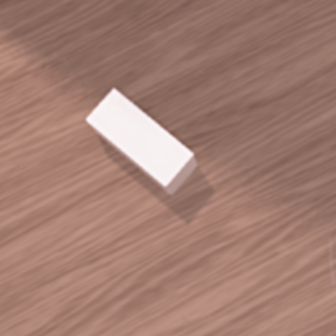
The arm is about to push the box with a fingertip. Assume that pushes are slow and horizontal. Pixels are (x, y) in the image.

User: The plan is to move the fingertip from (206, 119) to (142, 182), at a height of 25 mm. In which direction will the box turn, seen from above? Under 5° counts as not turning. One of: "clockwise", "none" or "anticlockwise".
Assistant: clockwise
